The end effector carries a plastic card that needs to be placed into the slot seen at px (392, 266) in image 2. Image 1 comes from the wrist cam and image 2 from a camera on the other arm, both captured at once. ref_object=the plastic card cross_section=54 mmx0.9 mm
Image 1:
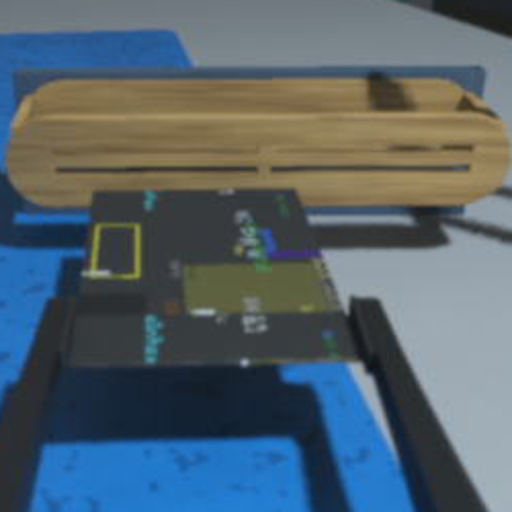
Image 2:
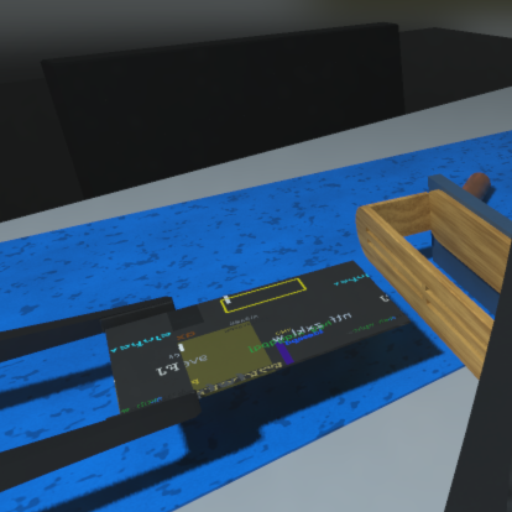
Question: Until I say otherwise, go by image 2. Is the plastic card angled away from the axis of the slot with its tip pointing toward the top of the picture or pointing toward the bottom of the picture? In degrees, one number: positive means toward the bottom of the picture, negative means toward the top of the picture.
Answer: -1

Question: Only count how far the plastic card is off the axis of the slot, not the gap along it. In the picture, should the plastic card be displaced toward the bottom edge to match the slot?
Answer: No

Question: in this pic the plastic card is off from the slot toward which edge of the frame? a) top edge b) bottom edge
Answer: b

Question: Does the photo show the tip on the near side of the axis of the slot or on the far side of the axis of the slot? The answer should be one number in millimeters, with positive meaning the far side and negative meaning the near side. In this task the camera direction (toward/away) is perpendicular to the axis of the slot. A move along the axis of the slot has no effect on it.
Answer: -8

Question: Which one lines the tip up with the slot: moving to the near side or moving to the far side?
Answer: Far side

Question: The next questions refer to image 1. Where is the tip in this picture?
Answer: (194, 190)

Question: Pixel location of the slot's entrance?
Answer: (156, 170)

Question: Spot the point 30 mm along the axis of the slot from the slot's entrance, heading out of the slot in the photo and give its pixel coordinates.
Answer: (155, 213)

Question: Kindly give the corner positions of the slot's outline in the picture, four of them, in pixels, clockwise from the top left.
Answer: (55, 167), (257, 166), (257, 174), (56, 175)

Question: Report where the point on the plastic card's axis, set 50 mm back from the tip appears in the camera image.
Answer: (205, 275)

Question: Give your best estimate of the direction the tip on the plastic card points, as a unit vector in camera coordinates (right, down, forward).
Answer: [-0.04, -0.48, 0.88]

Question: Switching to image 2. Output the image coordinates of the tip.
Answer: (380, 288)

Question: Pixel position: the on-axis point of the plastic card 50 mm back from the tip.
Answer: (239, 332)

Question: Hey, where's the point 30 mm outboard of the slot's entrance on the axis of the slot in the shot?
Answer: (317, 288)

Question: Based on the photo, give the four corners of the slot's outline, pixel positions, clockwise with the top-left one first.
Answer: (367, 238), (422, 294), (422, 299), (367, 243)

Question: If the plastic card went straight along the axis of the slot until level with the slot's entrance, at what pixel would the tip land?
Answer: (403, 281)

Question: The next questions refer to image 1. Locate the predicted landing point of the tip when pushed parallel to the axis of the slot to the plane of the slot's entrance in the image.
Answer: (193, 177)
